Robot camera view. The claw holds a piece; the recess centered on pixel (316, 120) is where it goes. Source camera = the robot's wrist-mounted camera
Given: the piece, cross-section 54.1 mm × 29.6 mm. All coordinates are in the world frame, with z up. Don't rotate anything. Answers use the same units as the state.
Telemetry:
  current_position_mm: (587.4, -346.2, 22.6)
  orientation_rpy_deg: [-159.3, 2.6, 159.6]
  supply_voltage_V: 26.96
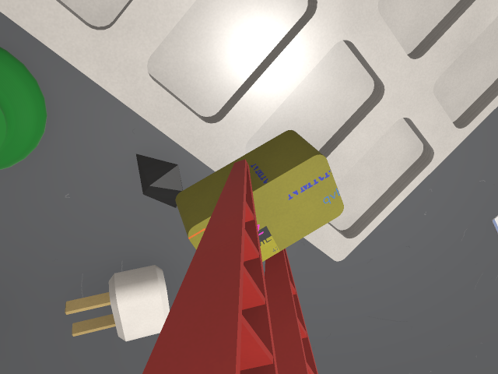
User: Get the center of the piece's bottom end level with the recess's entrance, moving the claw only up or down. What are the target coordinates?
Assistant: (587.4, -346.2, 21.1)
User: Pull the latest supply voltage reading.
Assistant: 26.96 V
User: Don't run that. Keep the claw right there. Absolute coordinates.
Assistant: (587.4, -346.2, 22.6)
